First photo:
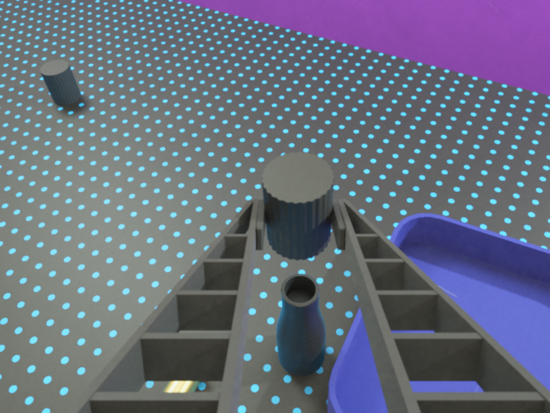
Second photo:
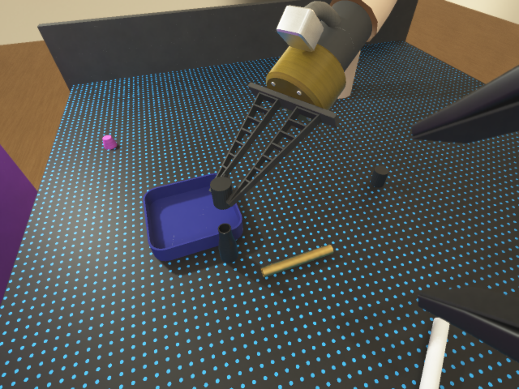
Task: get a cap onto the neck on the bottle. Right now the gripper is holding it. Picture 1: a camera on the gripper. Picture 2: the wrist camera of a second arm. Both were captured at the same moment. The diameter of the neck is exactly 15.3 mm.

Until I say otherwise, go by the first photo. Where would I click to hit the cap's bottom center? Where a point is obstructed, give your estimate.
(298, 234)
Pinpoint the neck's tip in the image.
(300, 289)
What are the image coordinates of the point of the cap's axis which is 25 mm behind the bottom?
(297, 181)
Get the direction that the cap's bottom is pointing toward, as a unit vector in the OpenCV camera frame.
[0.04, 0.67, 0.74]
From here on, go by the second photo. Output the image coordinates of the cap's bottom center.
(223, 202)
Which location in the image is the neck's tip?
(224, 228)
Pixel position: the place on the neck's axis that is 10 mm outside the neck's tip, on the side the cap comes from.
(223, 222)
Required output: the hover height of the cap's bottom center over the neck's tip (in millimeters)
40.3 mm
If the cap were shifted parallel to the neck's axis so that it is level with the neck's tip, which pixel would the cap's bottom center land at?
(227, 226)
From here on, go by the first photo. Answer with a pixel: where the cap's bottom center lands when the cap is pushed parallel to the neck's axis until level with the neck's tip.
(300, 298)
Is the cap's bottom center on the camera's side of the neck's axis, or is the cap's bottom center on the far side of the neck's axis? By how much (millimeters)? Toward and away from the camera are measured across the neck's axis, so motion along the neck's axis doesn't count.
camera's side, 4.2 mm
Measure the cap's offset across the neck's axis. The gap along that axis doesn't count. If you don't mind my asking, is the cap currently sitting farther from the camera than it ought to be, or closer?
closer
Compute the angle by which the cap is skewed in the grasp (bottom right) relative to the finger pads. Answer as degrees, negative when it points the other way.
2
